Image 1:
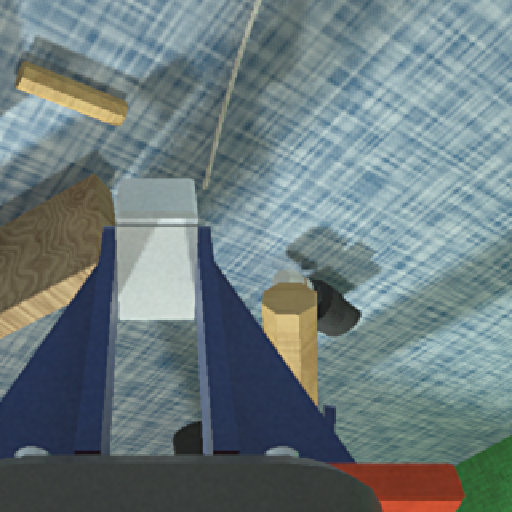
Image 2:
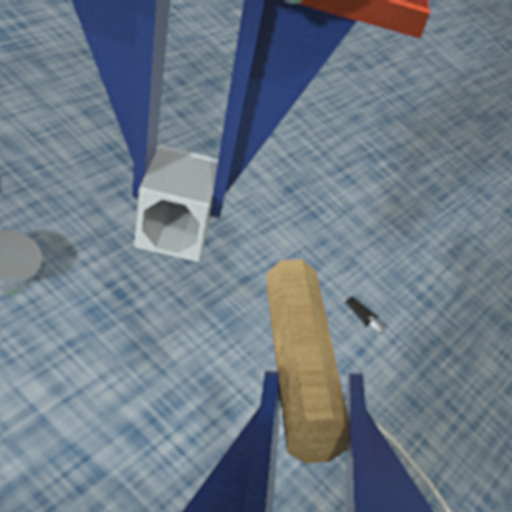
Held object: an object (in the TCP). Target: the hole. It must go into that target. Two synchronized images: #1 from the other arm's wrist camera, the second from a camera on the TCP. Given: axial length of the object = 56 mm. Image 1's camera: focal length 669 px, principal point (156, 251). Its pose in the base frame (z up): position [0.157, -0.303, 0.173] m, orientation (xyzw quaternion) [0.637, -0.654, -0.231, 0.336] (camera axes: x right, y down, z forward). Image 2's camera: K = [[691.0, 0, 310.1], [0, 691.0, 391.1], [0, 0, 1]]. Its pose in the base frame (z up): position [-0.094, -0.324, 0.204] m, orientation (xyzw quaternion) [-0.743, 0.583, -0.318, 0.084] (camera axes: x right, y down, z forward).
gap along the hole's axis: 4 mm
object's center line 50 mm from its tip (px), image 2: (315, 420)
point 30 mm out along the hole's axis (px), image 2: (146, 293)
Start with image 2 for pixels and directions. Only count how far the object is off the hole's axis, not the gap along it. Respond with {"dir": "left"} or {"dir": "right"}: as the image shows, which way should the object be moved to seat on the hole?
{"dir": "left"}
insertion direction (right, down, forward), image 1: [0.00, -0.84, -0.54]
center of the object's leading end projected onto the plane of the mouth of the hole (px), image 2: (292, 273)
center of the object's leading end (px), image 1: (289, 297)
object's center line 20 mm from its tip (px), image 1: (291, 358)
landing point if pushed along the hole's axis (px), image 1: (291, 285)
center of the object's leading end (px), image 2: (291, 281)
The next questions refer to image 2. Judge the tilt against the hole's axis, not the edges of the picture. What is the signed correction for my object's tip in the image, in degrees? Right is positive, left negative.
8°
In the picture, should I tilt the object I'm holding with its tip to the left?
No
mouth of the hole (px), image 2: (170, 226)
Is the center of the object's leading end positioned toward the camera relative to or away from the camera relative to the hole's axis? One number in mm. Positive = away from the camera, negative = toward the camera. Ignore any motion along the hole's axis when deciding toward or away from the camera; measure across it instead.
5
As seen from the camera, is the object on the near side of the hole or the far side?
far
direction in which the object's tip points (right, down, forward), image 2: [-0.12, -0.69, 0.72]
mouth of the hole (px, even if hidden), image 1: (156, 297)
